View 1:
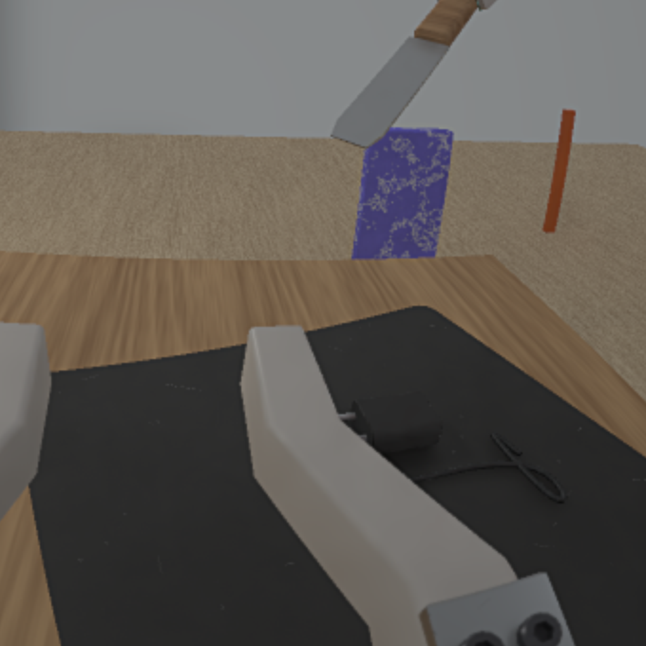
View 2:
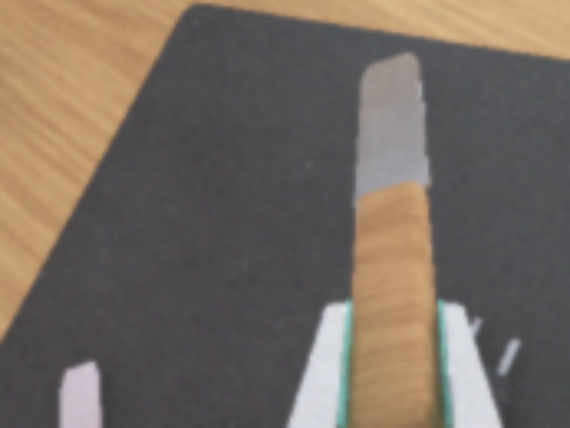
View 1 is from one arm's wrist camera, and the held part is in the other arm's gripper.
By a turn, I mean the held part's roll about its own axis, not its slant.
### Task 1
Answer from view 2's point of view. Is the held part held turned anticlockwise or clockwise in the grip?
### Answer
anticlockwise
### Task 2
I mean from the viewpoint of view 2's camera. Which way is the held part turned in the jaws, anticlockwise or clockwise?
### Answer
anticlockwise
